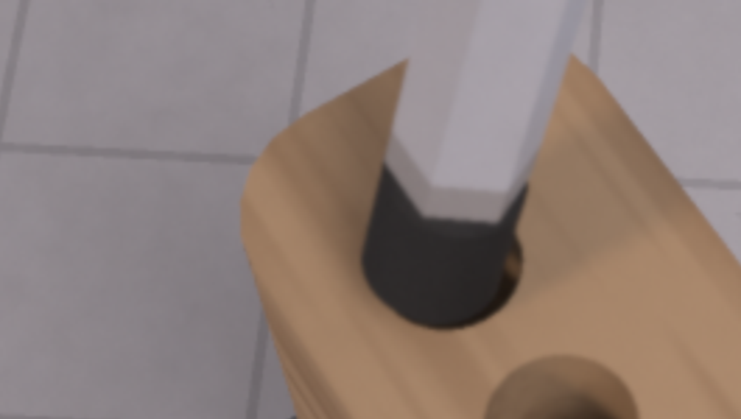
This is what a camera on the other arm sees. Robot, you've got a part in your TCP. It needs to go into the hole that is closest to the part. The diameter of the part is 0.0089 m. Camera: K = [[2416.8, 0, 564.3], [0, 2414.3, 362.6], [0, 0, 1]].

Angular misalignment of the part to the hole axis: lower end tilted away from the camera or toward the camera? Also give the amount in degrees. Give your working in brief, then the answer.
Lower end at x=428, y=275
20 mm back along its center line: x=485, y=69
If it were straight, that would be at x=400, y=110
The difference has a component of 34.6 px away from the camera
At about 15.19 px/mm, that's 34.6 / 15.19 = 2.3 mm
Its upper end leans asin(2.3 / 20) = 7° that way, so its lower end points toward the camera
=> toward, 7 degrees
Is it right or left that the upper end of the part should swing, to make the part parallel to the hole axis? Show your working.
Lower end at x=428, y=275
20 mm back along its center line: x=485, y=69
If it were straight, that would be at x=400, y=110
The difference has a component of 91.3 px right
At about 17.81 px/mm, that's 91.3 / 17.81 = 5.1 mm
Its upper end leans asin(5.1 / 20) = 15° that way, so its lower end points left
=> left
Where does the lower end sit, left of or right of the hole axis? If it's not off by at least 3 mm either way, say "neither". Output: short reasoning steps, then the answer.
Lower end at x=428, y=275, hole at x=447, y=262
Gap along the axis ≈ 1.1 mm
Pushed straight in, it lands at x=429, y=283
Its miss has a component of 21.4 px left
Scale that way ≈ 15.7 px/mm
Offset = 21.4 / 15.7 = 1.4 mm
=> neither
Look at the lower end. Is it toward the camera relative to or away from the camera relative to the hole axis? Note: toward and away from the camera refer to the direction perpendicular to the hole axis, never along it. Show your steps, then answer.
Lower end at x=428, y=275, hole at x=447, y=262
Gap along the axis ≈ 1.1 mm
Pushed straight in, it lands at x=429, y=283
Its miss has a component of 17.1 px toward the camera
Scale that way ≈ 13.87 px/mm
Offset = 17.1 / 13.87 = 1.2 mm
=> toward
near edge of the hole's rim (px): x=458, y=329
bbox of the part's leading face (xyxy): [374, 231, 481, 319]
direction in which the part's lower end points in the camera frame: [-0.21, 0.55, 0.81]
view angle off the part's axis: 37 degrees
